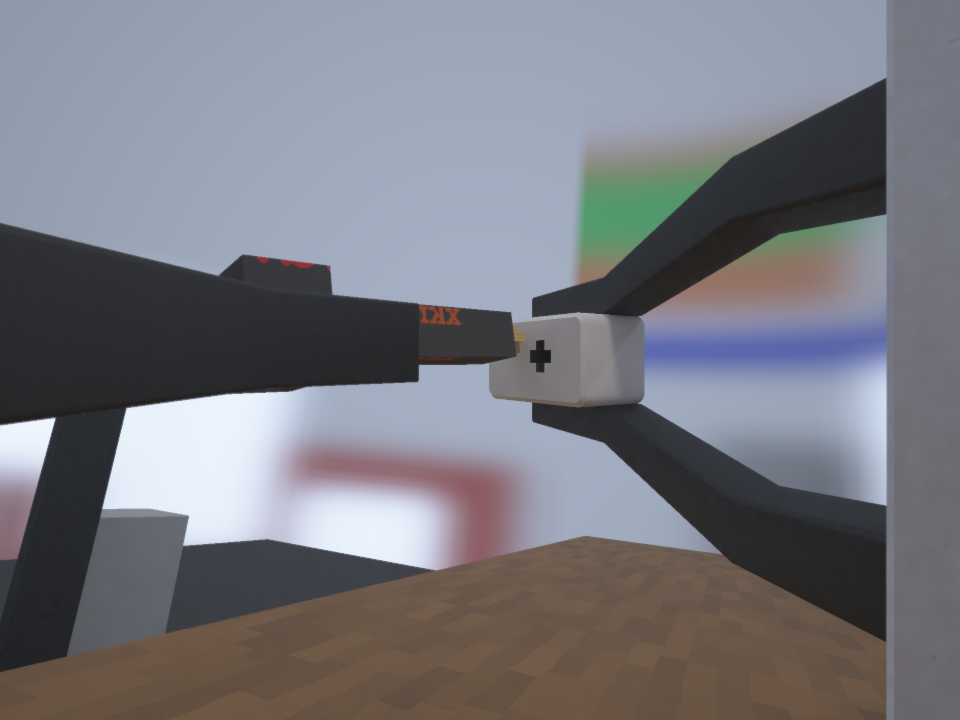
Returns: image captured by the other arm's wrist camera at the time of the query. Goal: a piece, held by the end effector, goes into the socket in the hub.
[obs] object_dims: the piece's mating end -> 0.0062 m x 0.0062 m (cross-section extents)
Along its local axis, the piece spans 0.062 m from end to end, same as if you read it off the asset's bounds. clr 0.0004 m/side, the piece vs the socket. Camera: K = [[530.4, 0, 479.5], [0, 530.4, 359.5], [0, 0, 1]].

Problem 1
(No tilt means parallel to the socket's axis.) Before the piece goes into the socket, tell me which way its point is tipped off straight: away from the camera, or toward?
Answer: Away

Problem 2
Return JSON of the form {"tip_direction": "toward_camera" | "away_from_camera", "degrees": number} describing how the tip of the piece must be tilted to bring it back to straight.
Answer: {"tip_direction": "toward_camera", "degrees": 10}

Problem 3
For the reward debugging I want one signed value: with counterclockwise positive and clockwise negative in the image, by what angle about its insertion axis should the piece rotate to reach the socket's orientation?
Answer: -9°

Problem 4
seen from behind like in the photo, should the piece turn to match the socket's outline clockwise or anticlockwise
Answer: clockwise

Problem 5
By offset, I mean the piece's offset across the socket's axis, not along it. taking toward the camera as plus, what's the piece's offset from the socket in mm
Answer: -6.0 mm

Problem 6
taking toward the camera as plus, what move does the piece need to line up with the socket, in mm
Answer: +6.0 mm

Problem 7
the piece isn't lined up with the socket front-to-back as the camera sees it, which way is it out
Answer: back, away from the camera

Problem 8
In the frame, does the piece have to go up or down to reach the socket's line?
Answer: It has to go down in the frame.

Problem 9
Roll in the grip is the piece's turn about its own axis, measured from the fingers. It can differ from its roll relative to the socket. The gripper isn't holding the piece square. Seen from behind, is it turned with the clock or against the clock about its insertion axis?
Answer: It's turned against the clock.

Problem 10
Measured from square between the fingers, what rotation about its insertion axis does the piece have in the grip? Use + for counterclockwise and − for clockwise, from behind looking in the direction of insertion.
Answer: 9°

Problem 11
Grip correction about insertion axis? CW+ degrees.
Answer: +9°
